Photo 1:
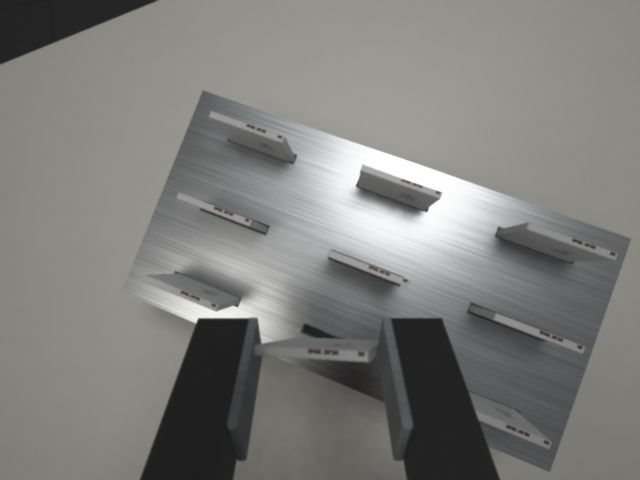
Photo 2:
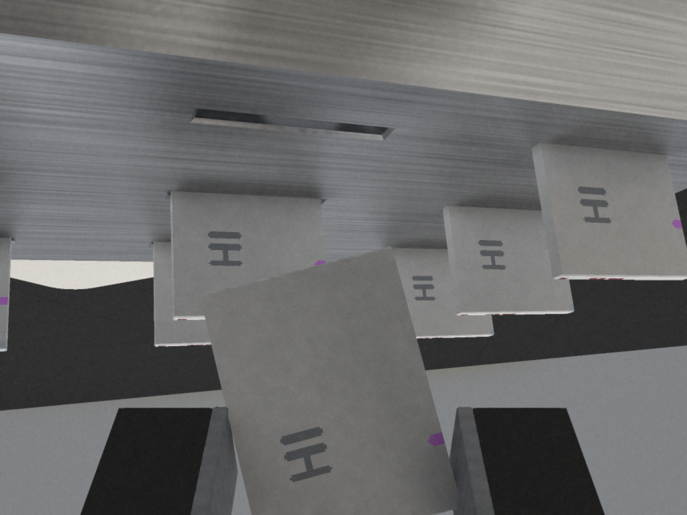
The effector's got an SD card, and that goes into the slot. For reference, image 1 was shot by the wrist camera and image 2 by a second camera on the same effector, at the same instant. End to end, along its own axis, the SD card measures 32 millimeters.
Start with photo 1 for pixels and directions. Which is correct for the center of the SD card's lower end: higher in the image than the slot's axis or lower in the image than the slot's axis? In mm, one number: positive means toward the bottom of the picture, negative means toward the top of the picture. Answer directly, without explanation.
-4
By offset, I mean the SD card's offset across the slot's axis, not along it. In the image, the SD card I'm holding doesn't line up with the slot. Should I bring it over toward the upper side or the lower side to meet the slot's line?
lower
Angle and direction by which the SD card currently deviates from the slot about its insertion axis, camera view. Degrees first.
21° counterclockwise
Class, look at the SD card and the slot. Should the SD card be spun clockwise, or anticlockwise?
clockwise
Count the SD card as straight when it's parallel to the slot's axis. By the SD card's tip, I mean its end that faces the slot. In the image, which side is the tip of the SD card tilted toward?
Right
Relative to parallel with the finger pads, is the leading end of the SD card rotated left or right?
Right
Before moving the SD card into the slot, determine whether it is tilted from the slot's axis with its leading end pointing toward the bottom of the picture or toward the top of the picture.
Down
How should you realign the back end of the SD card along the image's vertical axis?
Tilt it down
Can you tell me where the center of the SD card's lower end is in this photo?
[339, 342]
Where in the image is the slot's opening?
[337, 342]
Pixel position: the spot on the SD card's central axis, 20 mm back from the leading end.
[322, 348]
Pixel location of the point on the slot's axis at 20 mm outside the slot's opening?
[334, 357]
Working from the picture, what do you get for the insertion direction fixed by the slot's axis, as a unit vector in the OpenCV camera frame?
[0.08, 0.07, 0.99]
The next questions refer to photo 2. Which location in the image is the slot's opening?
[296, 125]
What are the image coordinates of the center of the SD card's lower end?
[296, 271]
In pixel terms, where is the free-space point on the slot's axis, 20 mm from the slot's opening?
[307, 281]
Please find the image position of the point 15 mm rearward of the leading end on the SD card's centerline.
[327, 391]
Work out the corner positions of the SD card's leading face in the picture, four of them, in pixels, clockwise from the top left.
[199, 295], [391, 246], [389, 248], [202, 296]
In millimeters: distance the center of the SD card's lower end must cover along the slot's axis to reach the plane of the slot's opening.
18 mm
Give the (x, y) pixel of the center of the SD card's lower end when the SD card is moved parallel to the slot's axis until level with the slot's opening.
[287, 138]
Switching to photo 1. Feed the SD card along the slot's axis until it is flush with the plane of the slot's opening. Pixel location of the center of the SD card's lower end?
[341, 331]
